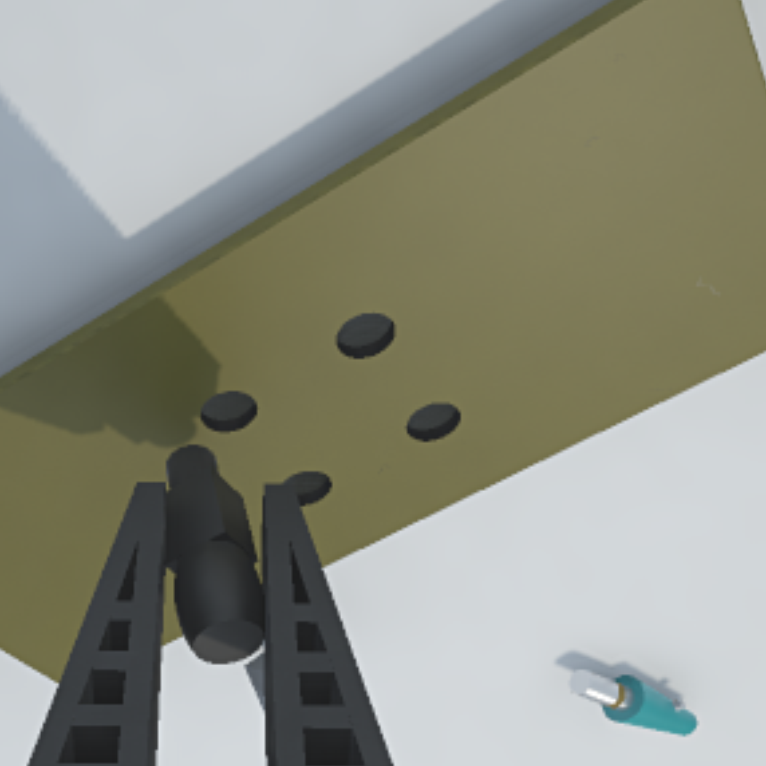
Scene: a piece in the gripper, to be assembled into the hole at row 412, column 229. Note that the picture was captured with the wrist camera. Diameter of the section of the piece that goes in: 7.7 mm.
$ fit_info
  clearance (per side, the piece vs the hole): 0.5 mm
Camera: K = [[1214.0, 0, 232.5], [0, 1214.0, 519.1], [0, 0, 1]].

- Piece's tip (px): [190, 462]
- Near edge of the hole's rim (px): [225, 391]
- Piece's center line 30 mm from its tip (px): [223, 619]
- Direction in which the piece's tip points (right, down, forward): [-0.17, -0.73, 0.66]
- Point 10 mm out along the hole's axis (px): [239, 461]
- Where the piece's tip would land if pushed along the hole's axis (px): [186, 440]

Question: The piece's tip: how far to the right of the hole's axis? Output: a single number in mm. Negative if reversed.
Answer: -7.0

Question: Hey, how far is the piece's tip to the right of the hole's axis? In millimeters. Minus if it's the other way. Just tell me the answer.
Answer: -7.0

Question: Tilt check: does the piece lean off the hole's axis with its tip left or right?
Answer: Left

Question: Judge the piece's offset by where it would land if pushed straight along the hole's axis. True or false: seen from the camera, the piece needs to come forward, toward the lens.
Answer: True

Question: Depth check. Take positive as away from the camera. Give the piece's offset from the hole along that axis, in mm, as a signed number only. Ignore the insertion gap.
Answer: +4.4

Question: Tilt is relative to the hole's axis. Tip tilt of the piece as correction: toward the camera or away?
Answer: As correction, the tip should be tilted 3° toward the camera.

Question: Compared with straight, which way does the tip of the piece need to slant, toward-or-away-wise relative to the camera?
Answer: Toward the camera
